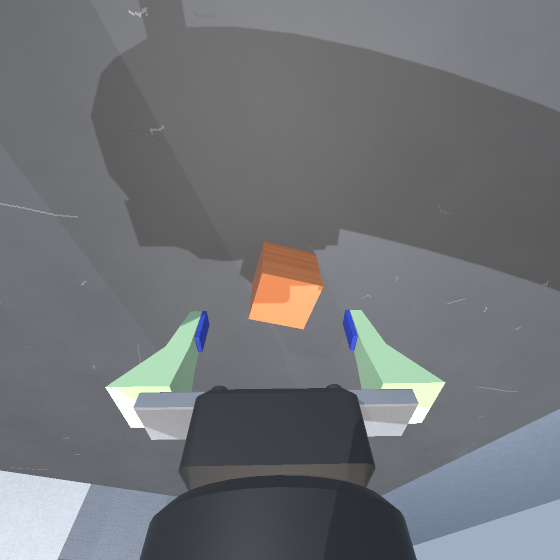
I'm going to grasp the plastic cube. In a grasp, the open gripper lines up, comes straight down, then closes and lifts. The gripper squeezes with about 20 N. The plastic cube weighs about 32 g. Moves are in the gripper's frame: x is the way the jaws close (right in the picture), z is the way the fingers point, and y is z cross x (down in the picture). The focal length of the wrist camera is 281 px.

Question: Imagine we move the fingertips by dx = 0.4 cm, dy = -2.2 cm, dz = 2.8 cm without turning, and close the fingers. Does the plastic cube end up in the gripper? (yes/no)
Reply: no

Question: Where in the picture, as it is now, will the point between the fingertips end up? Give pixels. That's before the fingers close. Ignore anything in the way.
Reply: (282, 246)

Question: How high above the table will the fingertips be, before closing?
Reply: 2.1 cm
